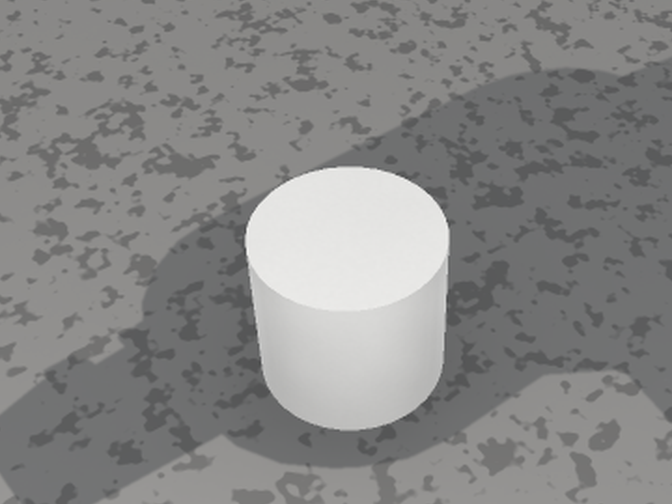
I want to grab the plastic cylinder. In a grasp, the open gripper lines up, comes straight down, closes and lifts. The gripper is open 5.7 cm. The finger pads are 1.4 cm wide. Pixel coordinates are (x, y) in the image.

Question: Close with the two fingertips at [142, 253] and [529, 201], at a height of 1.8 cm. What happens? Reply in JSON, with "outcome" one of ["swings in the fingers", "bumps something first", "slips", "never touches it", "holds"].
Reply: {"outcome": "holds"}
